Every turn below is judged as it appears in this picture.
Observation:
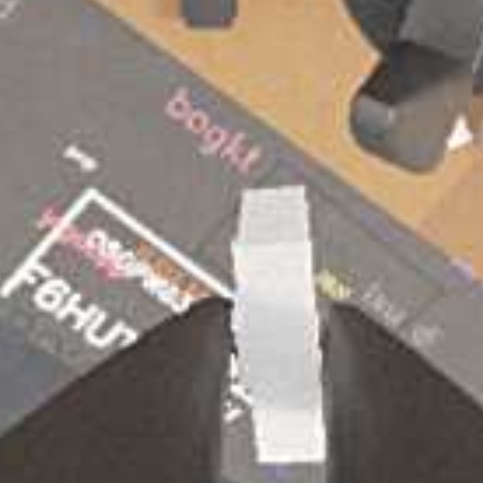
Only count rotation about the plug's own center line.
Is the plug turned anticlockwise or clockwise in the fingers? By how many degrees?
anticlockwise, 9 degrees
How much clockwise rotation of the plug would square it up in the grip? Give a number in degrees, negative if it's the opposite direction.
9
